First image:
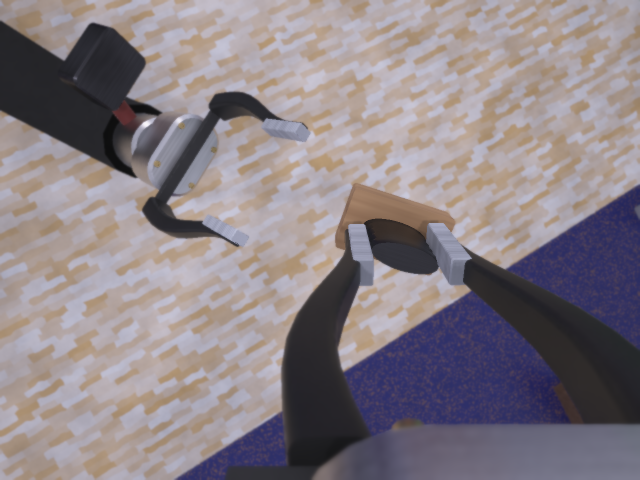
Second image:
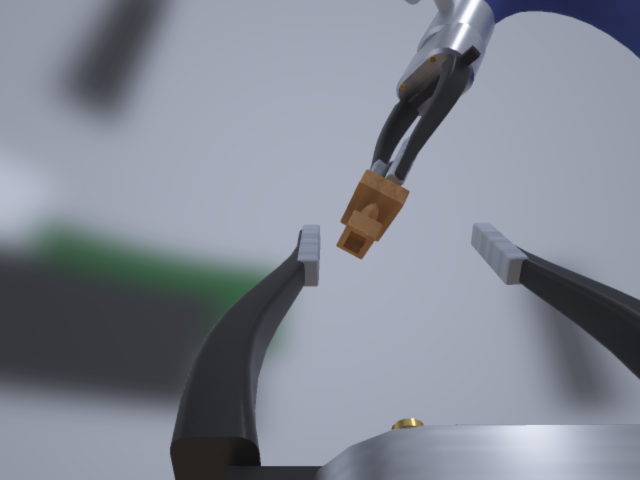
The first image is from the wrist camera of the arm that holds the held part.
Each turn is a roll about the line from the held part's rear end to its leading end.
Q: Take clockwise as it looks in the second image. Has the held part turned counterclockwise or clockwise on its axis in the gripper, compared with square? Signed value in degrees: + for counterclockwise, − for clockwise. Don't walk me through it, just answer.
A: 19
